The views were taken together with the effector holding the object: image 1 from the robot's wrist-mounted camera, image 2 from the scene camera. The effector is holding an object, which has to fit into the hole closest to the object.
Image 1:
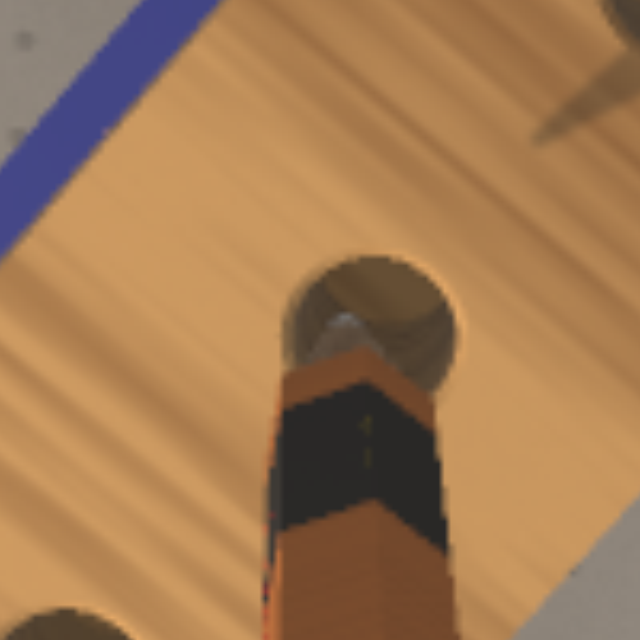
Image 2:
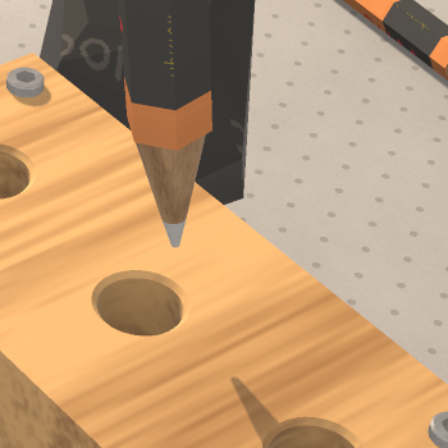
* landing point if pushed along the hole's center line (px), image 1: (350, 293)
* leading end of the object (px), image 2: (175, 244)
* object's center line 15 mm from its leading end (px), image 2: (169, 135)

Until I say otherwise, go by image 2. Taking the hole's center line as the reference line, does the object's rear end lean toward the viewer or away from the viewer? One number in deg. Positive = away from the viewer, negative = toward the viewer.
-3

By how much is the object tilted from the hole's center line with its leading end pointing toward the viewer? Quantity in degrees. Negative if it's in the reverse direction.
-3
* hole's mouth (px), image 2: (140, 302)
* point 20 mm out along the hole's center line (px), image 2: (160, 158)

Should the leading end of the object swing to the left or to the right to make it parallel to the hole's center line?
left

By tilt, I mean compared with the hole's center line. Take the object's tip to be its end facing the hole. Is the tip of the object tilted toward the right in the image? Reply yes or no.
yes
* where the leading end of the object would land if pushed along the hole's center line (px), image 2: (167, 299)
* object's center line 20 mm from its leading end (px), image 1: (350, 452)
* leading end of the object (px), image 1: (345, 319)
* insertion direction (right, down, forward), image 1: [0.06, -0.12, 0.99]
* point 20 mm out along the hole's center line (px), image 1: (360, 415)

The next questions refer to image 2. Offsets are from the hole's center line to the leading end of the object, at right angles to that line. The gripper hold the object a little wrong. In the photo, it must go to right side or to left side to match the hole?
Left side

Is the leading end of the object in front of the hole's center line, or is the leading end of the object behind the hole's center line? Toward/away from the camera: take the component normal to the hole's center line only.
behind
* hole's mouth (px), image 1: (373, 339)

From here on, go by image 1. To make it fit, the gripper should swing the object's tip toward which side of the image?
Right

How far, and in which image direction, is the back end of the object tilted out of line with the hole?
3° to the right
